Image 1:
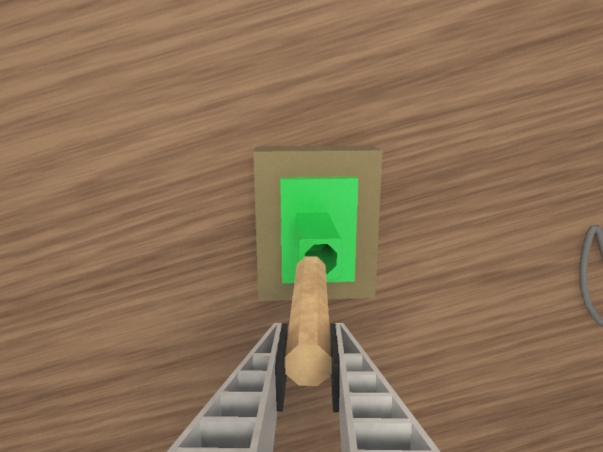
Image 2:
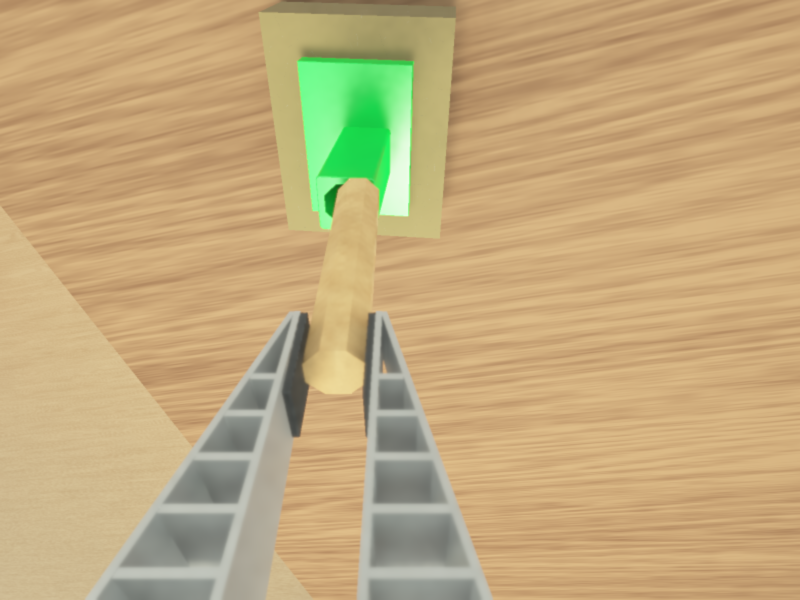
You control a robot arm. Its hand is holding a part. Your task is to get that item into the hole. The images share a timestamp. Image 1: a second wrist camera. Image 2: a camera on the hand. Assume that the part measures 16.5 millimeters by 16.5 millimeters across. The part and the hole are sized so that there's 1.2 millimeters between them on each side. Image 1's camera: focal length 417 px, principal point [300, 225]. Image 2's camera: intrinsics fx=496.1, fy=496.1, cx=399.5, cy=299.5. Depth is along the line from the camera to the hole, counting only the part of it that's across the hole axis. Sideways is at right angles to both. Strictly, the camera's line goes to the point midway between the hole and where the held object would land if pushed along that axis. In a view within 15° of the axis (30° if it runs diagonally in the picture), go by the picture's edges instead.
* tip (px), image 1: [311, 269]
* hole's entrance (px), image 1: [320, 259]
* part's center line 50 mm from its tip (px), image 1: [309, 307]
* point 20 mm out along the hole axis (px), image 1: [324, 272]
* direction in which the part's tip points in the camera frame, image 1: [0.04, -0.25, 0.97]
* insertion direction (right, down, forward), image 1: [-0.05, -0.28, 0.96]
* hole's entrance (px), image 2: [346, 205]
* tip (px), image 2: [359, 197]
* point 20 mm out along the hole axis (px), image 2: [337, 228]
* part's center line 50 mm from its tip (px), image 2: [349, 267]
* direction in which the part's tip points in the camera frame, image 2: [0.00, -0.63, 0.77]
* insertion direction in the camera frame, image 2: [0.09, -0.61, 0.79]
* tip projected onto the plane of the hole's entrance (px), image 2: [360, 194]
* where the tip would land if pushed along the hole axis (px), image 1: [310, 268]
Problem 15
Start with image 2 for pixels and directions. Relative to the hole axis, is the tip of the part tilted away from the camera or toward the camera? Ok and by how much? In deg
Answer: 0°
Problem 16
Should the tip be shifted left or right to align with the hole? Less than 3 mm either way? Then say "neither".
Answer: left
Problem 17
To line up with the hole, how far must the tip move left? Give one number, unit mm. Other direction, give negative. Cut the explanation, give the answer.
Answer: 4
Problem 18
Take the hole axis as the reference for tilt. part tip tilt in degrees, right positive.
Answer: -5
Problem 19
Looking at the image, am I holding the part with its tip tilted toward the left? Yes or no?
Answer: Yes
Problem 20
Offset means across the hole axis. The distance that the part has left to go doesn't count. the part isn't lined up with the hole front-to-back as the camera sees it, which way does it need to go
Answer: back, away from the camera
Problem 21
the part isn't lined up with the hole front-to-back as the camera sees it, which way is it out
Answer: forward, toward the camera
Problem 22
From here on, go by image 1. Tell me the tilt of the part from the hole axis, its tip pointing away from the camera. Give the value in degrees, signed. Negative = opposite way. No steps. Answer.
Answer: 3
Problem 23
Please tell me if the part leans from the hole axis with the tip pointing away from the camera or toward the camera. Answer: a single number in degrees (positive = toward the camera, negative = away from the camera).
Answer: -3
